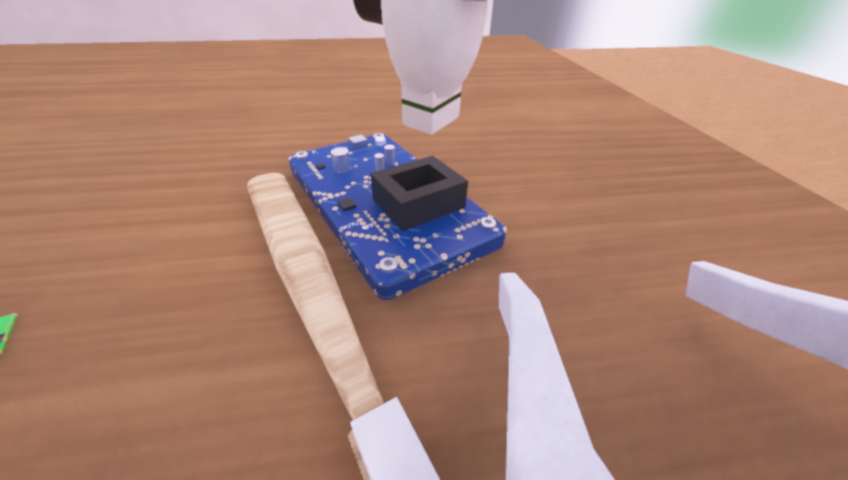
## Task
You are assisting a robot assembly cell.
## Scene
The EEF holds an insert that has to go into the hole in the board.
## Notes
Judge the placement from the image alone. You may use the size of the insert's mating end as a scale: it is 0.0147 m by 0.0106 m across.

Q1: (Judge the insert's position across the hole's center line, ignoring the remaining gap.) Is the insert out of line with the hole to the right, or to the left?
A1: right

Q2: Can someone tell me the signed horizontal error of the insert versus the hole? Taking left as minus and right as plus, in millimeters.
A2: +3.8 mm

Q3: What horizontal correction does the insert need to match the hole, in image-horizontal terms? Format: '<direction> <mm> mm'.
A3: left 3.8 mm

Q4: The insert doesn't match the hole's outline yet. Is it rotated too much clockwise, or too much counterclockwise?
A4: It's rotated too much counterclockwise.

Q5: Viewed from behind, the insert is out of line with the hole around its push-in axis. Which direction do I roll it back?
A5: Clockwise

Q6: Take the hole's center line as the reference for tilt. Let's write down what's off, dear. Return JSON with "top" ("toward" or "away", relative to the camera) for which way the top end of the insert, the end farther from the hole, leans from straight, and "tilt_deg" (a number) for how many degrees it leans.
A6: {"top": "toward", "tilt_deg": 4}

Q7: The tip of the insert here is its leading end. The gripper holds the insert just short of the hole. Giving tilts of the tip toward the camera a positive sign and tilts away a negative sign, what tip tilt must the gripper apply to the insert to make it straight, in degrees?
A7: +4°
